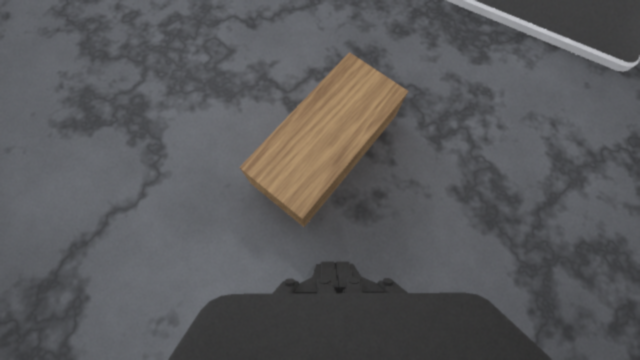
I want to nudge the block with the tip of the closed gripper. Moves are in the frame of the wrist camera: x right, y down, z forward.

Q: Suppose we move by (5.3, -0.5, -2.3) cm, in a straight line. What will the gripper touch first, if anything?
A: Nothing
